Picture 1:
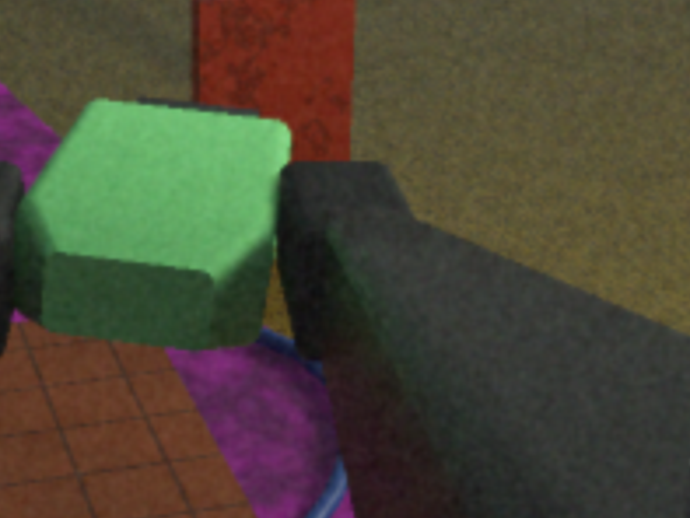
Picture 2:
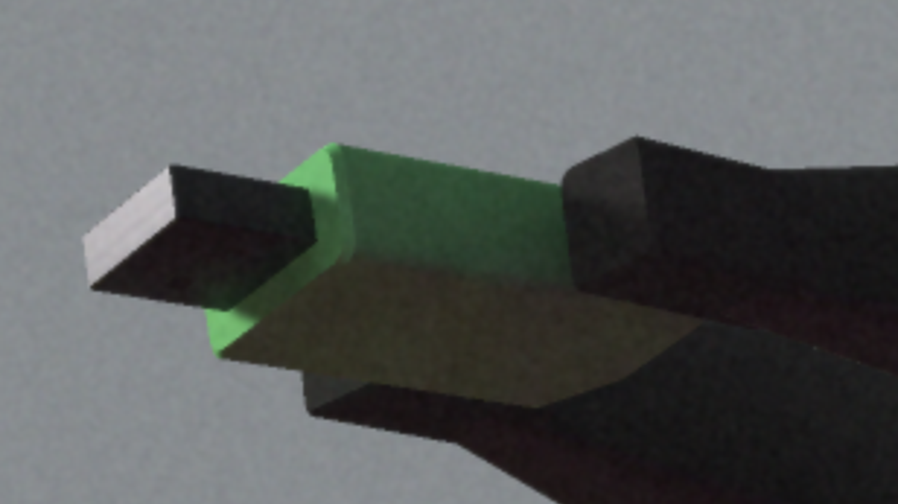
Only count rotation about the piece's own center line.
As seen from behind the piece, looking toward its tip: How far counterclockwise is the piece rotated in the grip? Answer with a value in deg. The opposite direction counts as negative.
-5

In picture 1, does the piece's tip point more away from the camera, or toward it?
away

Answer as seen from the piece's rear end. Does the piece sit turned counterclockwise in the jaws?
no

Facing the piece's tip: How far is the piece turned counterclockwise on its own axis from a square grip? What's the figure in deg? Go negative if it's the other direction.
5
